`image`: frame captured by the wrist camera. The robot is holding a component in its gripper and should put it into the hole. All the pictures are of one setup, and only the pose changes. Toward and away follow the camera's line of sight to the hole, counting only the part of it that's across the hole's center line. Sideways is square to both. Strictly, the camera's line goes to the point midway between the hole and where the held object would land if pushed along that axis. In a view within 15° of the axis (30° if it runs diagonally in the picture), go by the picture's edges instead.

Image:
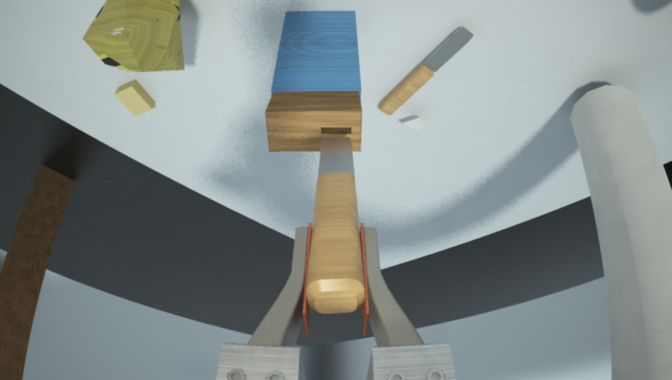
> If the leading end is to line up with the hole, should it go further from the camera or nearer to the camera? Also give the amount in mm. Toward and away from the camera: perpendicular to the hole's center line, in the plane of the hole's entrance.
0.1 mm further
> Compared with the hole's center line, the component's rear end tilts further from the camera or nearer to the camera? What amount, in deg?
7 deg nearer
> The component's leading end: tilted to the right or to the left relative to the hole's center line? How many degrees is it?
0 deg
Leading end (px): (336, 138)

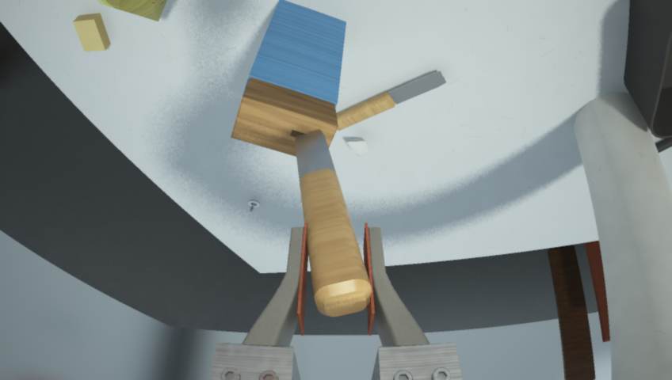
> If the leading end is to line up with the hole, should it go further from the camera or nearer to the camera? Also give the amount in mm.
3.0 mm further
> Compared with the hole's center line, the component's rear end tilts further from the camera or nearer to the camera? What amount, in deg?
5 deg nearer
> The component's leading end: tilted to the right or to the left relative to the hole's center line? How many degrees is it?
4 deg left
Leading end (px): (308, 134)

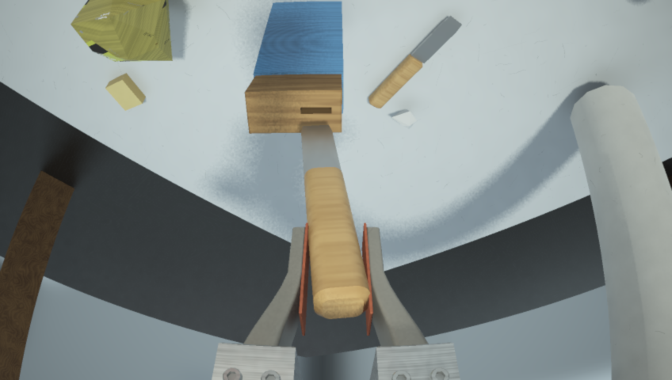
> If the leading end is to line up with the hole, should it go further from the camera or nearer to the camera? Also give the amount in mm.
3.8 mm nearer
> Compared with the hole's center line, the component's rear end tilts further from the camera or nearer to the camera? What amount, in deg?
1 deg nearer
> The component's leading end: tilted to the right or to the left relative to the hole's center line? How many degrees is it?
6 deg left
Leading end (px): (315, 126)

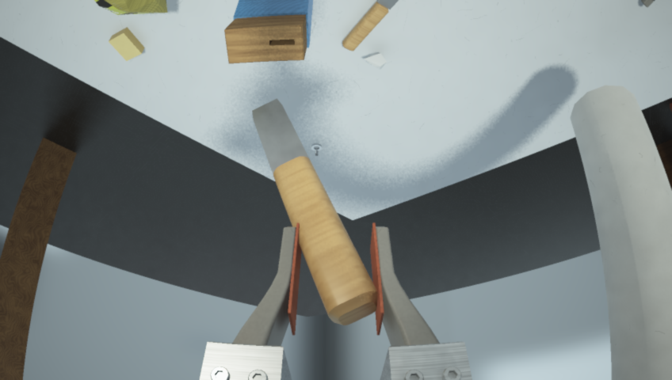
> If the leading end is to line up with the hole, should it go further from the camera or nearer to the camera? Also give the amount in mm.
6.2 mm nearer
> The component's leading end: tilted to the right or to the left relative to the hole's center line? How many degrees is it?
21 deg left
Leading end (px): (264, 105)

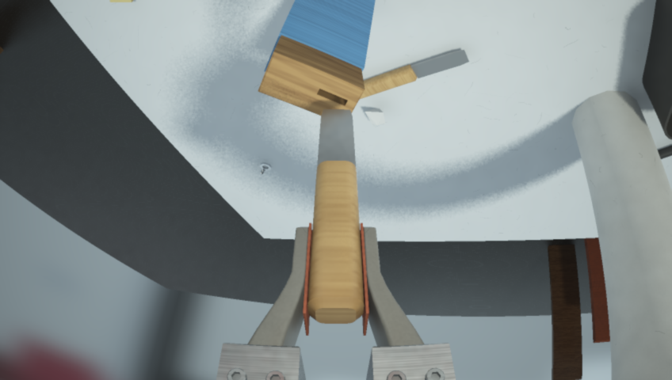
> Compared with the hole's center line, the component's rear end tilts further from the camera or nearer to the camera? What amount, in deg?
0 deg
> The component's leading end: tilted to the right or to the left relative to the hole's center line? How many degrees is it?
0 deg
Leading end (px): (336, 110)
